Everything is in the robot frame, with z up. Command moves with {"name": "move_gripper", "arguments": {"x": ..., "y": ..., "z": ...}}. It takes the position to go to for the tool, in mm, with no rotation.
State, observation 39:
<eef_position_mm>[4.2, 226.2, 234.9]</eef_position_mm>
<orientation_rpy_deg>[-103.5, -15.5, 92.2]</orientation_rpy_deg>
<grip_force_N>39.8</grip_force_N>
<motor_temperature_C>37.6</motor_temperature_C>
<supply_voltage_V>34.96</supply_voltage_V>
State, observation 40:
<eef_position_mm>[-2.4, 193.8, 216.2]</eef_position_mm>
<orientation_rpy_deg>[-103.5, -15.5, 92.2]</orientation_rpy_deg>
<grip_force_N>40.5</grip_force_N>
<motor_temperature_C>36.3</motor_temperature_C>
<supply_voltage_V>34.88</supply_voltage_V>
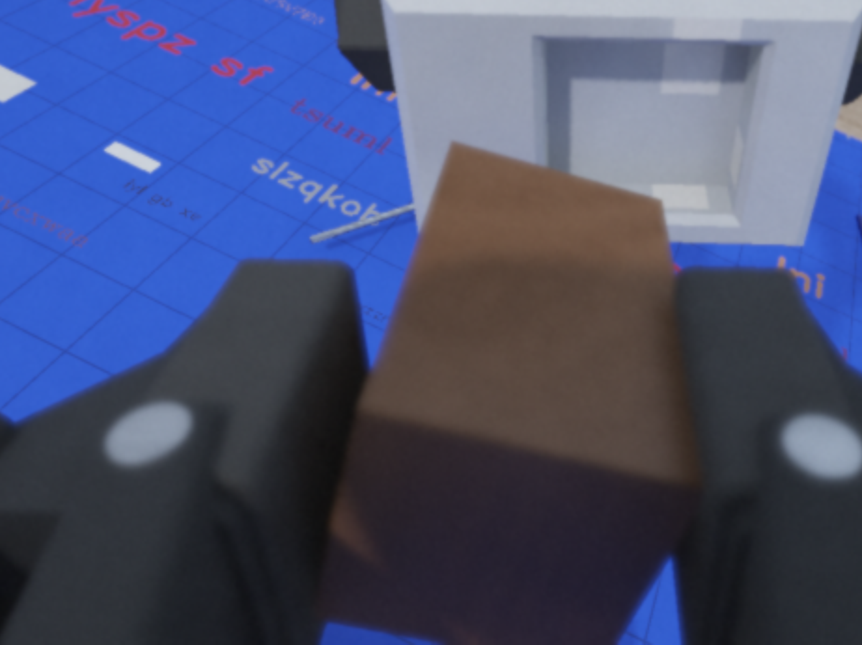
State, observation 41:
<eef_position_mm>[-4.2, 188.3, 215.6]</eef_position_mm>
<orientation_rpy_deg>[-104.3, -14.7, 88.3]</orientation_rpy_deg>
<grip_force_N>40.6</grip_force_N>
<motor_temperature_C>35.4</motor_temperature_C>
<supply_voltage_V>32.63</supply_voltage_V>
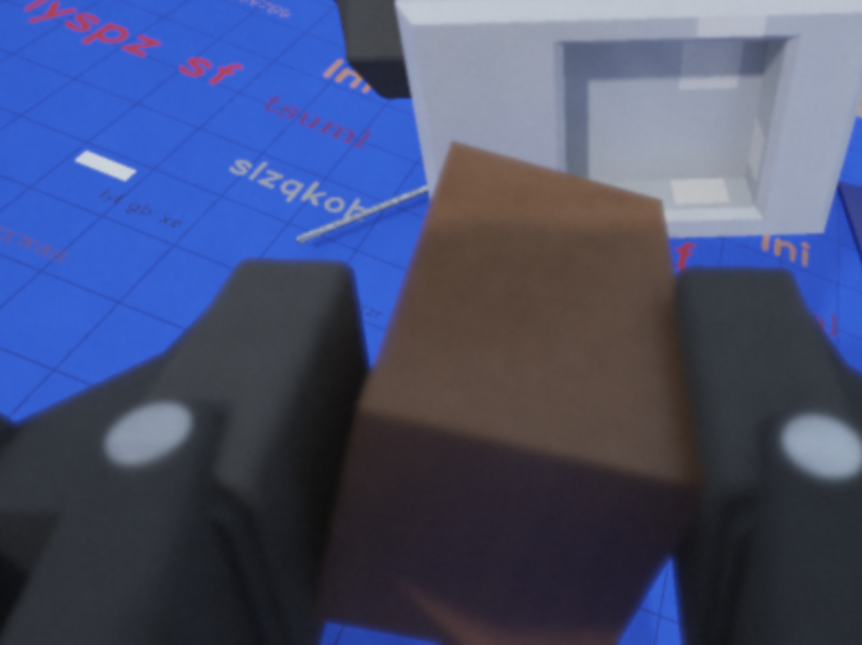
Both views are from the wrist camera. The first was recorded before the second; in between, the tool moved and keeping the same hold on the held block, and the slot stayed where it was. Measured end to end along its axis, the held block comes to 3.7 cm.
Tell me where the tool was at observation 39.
[4.2, 226.2, 234.9]

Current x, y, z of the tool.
[-4.2, 188.3, 215.6]
